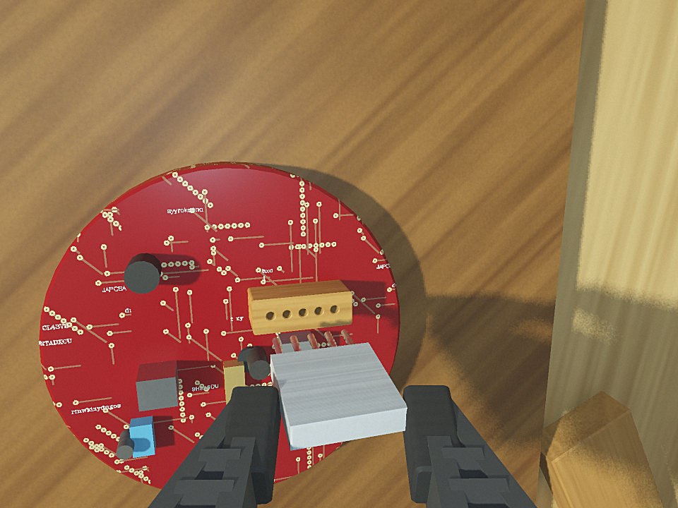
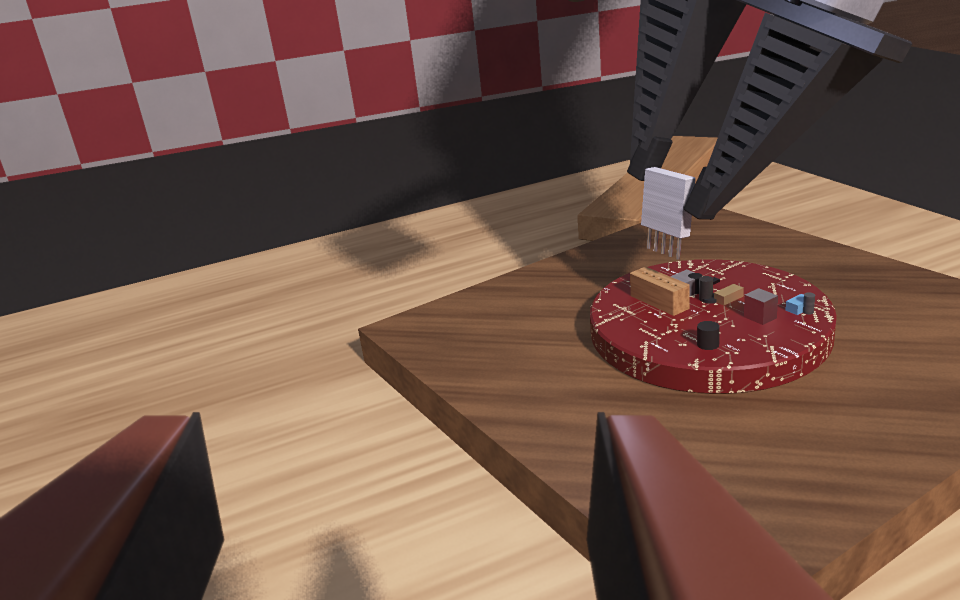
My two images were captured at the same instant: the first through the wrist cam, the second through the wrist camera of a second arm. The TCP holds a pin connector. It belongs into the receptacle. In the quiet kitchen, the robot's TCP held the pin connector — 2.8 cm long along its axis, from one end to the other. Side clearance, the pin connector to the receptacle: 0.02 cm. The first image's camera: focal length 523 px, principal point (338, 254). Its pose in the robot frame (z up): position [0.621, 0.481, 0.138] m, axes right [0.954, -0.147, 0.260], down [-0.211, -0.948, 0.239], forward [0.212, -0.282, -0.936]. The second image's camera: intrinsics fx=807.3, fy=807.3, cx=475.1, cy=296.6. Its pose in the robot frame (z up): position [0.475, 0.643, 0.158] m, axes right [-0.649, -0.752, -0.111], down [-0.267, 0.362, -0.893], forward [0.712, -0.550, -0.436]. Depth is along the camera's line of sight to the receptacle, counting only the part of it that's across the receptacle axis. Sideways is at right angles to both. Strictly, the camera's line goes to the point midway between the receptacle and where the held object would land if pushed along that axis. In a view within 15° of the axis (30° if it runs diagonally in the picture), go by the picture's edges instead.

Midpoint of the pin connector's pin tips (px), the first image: (310, 336)
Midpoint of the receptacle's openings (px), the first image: (303, 312)
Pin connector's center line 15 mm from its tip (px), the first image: (329, 379)
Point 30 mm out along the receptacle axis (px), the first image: (339, 376)
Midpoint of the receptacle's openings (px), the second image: (659, 278)
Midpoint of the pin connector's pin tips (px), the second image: (662, 253)
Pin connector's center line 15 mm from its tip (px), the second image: (666, 211)
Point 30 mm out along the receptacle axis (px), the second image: (657, 197)
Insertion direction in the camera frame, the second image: [0.11, 0.89, 0.44]
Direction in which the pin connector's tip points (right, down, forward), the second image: [0.00, 0.93, 0.37]
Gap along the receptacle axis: 9.3 mm
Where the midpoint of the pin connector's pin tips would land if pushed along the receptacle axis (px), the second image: (663, 277)
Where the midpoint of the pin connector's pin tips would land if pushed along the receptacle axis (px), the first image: (301, 319)

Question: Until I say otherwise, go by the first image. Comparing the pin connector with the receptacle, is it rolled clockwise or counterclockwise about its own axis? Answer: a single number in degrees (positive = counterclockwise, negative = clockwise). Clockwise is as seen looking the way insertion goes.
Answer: 0

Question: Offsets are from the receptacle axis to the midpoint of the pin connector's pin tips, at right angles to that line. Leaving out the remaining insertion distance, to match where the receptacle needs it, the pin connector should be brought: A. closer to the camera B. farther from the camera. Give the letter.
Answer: A

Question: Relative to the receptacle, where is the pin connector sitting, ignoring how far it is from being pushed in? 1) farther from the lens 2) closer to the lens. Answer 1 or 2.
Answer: 1

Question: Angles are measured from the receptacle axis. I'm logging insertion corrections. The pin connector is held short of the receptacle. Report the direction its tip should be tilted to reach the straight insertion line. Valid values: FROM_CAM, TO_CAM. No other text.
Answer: FROM_CAM

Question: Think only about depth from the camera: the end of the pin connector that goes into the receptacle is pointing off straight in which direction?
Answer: Toward the camera
